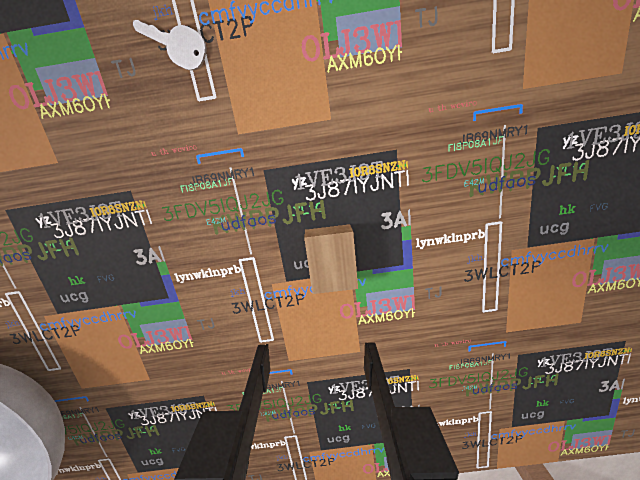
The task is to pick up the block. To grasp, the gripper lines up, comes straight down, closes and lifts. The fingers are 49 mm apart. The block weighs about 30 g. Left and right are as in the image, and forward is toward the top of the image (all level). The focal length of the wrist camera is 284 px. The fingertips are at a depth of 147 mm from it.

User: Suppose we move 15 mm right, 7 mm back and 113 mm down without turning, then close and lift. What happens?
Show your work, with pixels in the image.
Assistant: Open fingertips: [305, 275] and [359, 274]
Their height above the table: 12 mm
Way in: clear.
The fingers overlap it by 11 mm from their tips.
Width at the pads: 41 mm
Once gripped, the pads press on it about 5° from head-on.
Weight: about 30 g
Center of mass: [331, 258], 15 mm horizontally from the middle of where it's gripped
The pads can hold that.
Answer: It's held firmly, and lifts cleanly.
